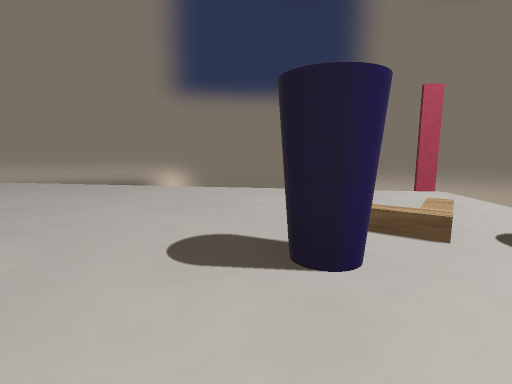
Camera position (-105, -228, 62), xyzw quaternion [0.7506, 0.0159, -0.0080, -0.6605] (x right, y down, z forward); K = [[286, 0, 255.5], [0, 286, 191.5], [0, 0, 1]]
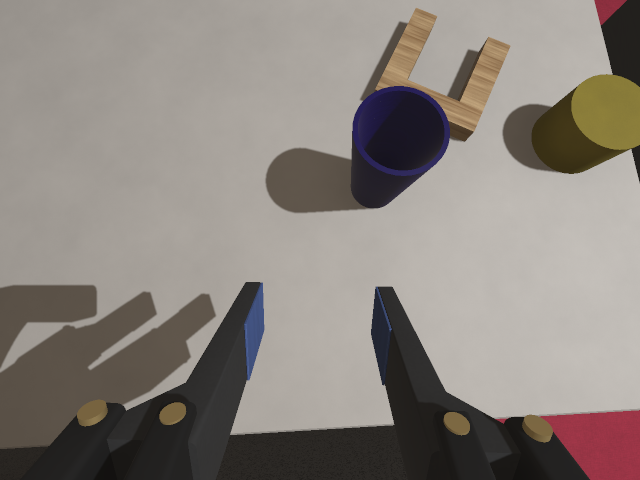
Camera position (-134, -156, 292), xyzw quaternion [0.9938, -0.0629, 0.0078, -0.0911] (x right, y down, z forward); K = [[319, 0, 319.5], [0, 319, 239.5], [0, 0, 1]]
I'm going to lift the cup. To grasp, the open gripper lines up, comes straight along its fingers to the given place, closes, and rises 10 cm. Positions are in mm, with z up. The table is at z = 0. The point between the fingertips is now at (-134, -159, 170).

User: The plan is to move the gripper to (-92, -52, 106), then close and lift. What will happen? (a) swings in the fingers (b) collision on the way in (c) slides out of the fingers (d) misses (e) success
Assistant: e
